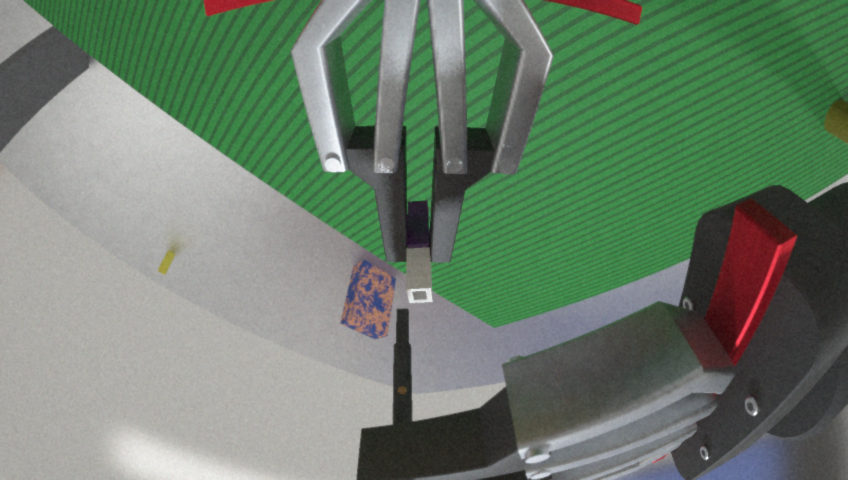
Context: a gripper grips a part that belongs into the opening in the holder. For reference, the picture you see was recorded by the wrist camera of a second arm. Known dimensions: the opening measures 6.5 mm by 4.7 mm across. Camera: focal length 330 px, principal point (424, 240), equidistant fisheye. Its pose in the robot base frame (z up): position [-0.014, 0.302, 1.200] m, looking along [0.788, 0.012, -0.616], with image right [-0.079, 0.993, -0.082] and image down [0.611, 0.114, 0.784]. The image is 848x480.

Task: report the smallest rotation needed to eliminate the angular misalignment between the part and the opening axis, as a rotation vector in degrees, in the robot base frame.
[0, 10, -1]

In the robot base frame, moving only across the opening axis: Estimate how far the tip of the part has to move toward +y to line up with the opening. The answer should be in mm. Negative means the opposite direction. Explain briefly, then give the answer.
Move to the right ≈ 6.1 mm, along [-0.05, 0.99, -0.10]
Move away from the viewer ≈ -9.8 mm, along [1.00, 0.05, 0.00]
y: 6.1 × 0.99 + -9.8 × 0.05 = 5.5 mm
Answer: 5.5

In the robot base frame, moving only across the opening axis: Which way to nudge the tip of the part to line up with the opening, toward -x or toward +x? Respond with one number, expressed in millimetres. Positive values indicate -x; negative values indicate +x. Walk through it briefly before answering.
Move to the right ≈ 6.1 mm, along [-0.05, 0.99, -0.10]
Move away from the viewer ≈ -9.8 mm, along [1.00, 0.05, 0.00]
x: 6.1 × -0.05 + -9.8 × 1.0 = -10.1 mm
Answer: 10.1

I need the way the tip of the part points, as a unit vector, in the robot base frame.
[0.18, -0.10, -0.98]

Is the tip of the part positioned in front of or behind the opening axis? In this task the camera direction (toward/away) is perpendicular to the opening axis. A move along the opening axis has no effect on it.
Behind

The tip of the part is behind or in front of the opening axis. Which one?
Behind

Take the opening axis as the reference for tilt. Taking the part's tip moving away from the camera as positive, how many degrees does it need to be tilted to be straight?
-10°

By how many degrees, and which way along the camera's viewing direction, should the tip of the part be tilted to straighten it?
10° toward the camera

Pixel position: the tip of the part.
(402, 313)

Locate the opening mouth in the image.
(419, 295)

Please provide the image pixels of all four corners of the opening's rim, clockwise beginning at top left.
(411, 291), (425, 291), (427, 299), (414, 300)

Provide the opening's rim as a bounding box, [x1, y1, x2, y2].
[411, 291, 427, 300]

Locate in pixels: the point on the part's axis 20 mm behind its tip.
(402, 361)

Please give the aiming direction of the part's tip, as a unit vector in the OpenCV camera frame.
[-0.04, -0.67, 0.74]

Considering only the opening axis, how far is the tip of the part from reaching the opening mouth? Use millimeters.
2.1 mm

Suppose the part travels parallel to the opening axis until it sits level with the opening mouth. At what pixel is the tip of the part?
(402, 308)
